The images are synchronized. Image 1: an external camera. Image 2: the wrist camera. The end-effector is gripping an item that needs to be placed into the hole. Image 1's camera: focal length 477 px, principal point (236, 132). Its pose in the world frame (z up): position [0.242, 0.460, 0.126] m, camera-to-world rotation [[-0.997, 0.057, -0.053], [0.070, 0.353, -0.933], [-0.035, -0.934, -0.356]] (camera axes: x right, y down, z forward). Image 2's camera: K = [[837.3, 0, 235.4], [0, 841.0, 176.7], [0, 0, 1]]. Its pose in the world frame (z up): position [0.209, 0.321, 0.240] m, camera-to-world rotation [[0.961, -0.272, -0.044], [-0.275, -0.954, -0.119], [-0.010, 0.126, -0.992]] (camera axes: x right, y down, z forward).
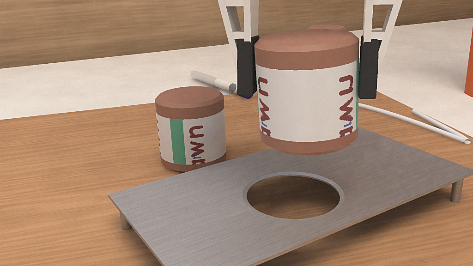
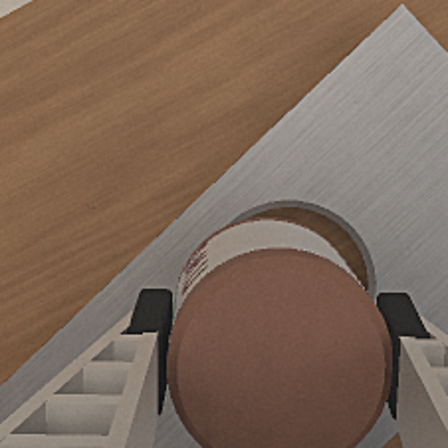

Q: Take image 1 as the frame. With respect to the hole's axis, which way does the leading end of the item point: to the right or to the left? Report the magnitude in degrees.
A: right, 3°
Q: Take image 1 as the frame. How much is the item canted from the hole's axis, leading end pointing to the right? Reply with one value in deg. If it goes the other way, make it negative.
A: 3
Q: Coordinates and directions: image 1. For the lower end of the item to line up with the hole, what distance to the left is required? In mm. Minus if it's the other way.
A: 6.8
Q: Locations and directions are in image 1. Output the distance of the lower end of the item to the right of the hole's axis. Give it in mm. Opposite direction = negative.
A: 6.8
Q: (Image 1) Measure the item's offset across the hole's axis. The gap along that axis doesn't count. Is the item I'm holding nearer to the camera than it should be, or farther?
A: It's nearer than it should be.
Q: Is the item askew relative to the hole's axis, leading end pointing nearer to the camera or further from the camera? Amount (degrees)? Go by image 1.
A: 0°
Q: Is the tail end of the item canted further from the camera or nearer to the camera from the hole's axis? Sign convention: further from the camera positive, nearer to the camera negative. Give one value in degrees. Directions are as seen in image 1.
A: 0
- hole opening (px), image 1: (292, 193)
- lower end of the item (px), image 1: (308, 138)
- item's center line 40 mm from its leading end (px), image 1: (305, 47)
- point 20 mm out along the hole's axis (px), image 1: (293, 154)
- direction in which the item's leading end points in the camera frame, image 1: [0.08, 0.94, 0.34]
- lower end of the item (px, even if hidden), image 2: (264, 304)
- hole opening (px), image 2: (288, 287)
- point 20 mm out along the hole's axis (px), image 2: (292, 308)
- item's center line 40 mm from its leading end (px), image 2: (279, 362)
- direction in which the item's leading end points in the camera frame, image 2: [-0.04, -0.13, 0.99]
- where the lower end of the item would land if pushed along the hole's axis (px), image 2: (262, 273)
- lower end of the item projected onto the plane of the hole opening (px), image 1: (307, 198)
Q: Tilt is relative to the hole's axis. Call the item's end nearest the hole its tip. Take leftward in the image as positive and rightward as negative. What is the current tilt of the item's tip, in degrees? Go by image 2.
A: 3°
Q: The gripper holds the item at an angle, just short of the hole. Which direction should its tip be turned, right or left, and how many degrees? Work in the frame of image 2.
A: Right, 3 degrees
